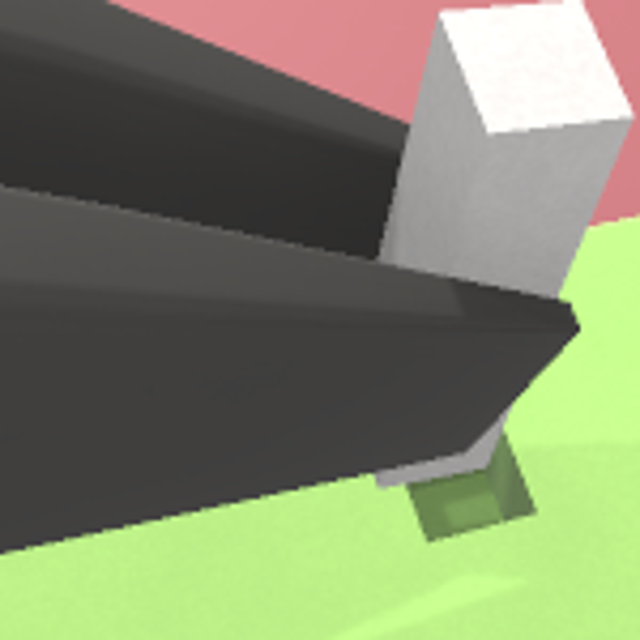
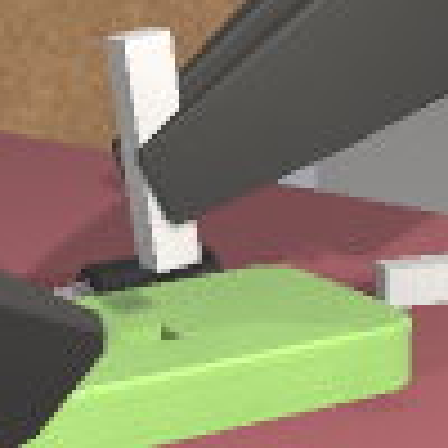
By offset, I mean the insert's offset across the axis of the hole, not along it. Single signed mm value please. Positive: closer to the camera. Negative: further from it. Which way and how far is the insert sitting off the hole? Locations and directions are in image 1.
4.2
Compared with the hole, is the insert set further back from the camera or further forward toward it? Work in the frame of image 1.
Further forward
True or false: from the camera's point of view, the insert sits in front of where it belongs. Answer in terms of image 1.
True
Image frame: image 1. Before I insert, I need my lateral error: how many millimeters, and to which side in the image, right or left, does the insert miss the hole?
5.4 mm, left
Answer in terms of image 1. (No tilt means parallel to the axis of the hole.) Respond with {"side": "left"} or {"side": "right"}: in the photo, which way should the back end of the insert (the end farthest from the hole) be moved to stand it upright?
{"side": "left"}
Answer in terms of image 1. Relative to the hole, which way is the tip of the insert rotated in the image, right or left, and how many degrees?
Left, 5 degrees
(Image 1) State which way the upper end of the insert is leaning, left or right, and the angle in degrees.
Right, 5 degrees
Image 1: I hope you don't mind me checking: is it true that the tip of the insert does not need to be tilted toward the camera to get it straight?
Yes
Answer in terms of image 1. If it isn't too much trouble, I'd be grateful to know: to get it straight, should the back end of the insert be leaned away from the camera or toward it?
Toward
